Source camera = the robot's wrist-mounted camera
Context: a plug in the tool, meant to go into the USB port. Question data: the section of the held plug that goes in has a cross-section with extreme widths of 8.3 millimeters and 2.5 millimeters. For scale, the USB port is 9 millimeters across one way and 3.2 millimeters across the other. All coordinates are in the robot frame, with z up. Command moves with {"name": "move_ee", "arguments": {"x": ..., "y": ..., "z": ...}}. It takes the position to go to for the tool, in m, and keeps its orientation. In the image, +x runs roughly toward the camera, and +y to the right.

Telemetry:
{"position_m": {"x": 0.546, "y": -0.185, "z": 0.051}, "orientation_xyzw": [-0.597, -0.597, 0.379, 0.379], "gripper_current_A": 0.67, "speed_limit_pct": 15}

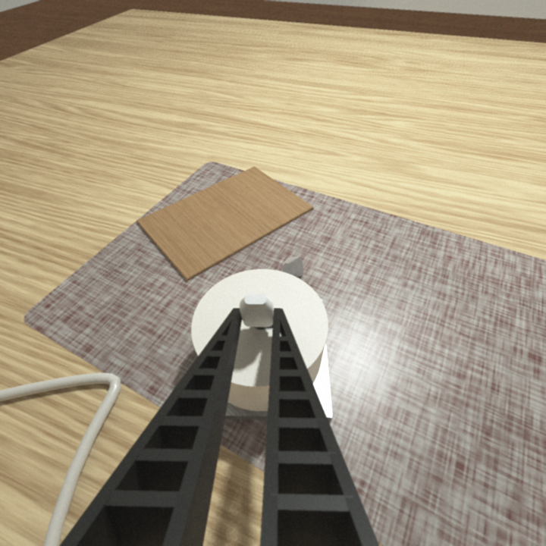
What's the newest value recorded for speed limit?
15%
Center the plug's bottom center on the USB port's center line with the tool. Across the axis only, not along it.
{"name": "move_ee", "arguments": {"x": 0.546, "y": -0.182, "z": 0.051}}
